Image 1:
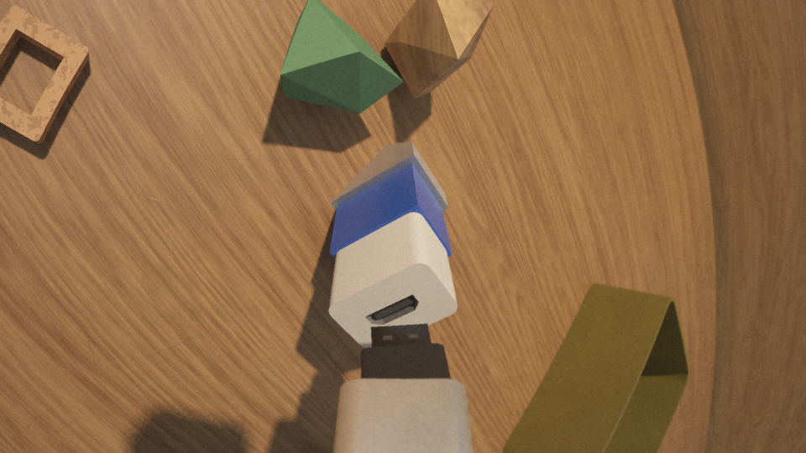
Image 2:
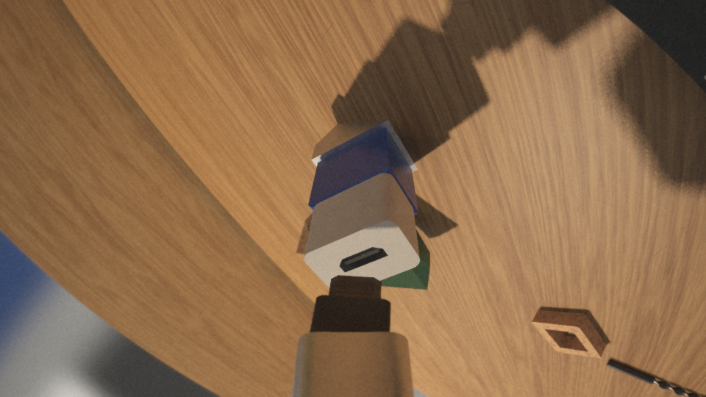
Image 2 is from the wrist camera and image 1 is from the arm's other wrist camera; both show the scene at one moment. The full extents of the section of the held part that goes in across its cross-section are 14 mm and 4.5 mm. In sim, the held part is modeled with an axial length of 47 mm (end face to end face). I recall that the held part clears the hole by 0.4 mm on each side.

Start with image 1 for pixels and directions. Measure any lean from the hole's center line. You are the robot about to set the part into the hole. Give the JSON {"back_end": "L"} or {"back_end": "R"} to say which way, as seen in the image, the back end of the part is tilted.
{"back_end": "R"}
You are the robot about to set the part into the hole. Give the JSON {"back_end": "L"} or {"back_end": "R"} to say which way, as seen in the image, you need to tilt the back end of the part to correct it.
{"back_end": "L"}
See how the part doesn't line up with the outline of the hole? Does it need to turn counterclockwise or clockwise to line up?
counterclockwise
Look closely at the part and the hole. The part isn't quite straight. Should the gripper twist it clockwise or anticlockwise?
anticlockwise
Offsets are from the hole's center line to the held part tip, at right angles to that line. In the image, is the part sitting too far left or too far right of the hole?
Right
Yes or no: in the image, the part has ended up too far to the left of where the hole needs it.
No
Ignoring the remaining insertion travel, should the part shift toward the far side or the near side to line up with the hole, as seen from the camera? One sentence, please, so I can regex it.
It should shift toward the far side.
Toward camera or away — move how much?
1 mm away from the camera.
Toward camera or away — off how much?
1 mm toward the camera.
